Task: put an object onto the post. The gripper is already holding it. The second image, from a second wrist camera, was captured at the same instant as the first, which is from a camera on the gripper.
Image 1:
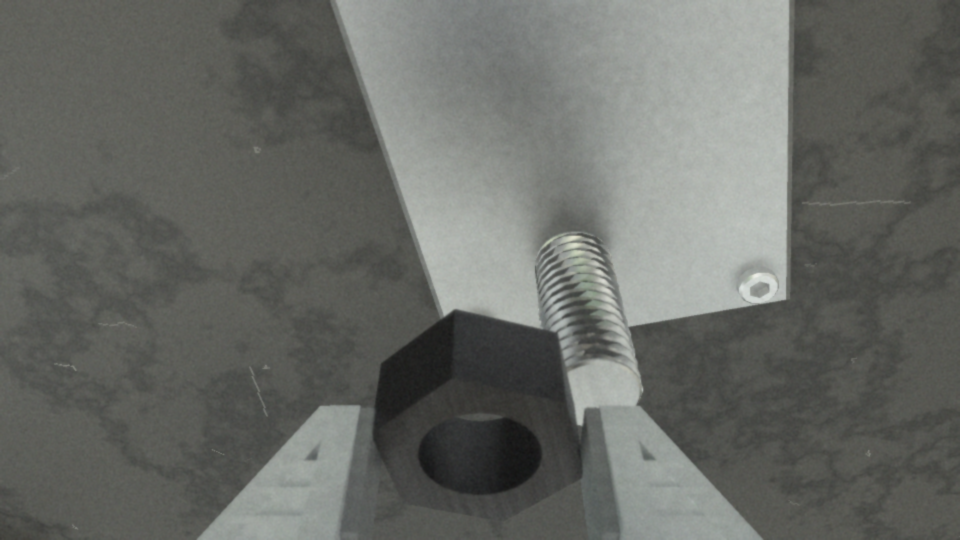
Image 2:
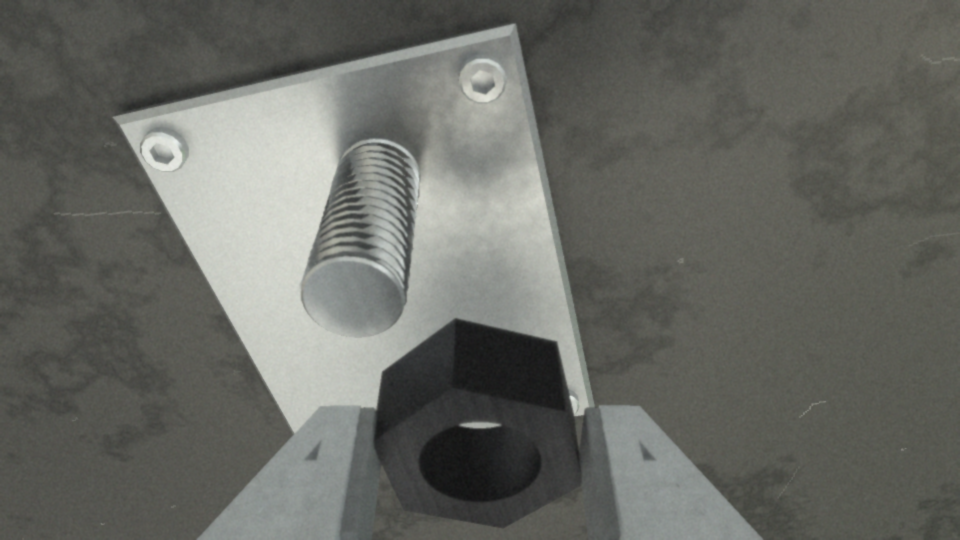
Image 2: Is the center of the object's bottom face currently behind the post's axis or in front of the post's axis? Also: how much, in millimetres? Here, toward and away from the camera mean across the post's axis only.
behind, 6 mm
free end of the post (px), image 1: x=595, y=396
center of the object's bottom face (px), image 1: x=479, y=382
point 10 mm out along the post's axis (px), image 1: x=605, y=461
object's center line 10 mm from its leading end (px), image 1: x=479, y=454
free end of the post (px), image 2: x=352, y=300
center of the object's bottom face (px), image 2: x=480, y=390
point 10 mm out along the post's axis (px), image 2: x=338, y=363
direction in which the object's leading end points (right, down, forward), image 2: [0.00, -0.60, 0.80]
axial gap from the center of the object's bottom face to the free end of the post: 6 mm
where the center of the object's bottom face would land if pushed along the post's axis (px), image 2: x=480, y=354
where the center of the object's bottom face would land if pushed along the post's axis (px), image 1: x=479, y=346
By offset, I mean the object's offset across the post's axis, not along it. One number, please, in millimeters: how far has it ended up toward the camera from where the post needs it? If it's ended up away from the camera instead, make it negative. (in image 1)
+10 mm
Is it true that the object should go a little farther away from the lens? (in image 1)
Yes
